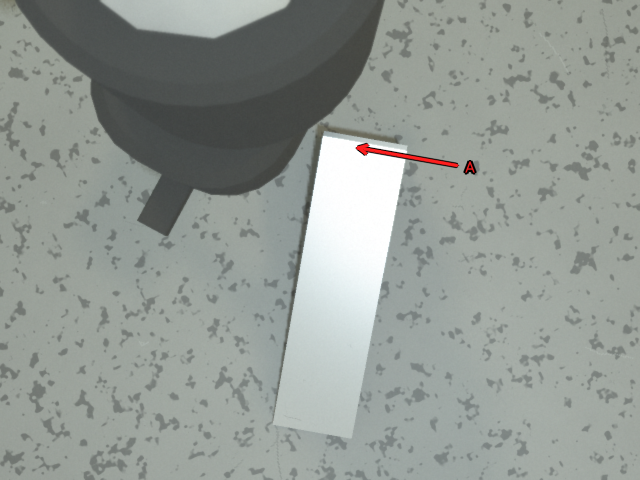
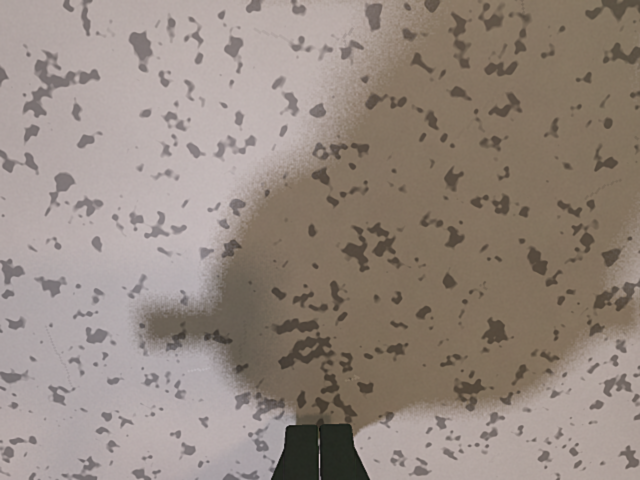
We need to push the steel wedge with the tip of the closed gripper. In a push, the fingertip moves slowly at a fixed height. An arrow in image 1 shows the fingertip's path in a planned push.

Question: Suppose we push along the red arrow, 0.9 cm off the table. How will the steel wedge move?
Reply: It slides, and turns counterclockwise by about 25° (seen from above).
